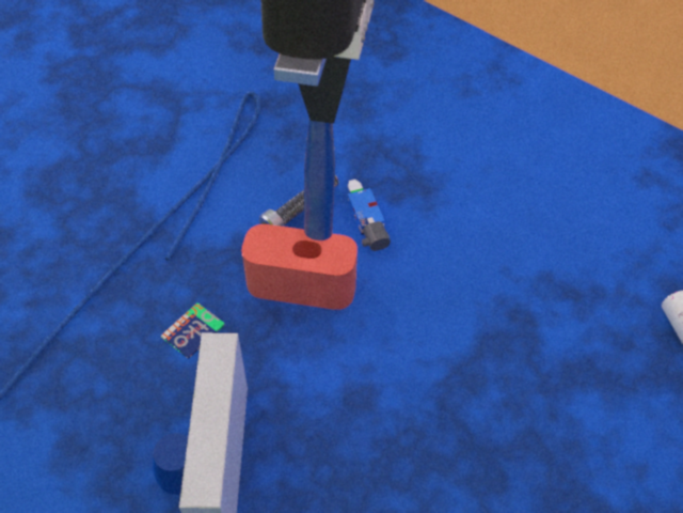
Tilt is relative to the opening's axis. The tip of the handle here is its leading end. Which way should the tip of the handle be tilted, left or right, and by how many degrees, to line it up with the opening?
Right, 1.6 degrees

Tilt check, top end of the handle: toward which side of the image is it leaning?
Right

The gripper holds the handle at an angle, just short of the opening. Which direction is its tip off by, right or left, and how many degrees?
Left, 1.6 degrees

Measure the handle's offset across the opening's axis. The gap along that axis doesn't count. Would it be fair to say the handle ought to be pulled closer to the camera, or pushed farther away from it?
pushed

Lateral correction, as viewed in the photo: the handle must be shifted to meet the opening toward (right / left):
Left

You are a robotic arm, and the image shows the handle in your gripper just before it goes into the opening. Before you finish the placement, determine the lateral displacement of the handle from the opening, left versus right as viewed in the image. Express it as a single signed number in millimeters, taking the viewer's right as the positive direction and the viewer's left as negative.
+7 mm
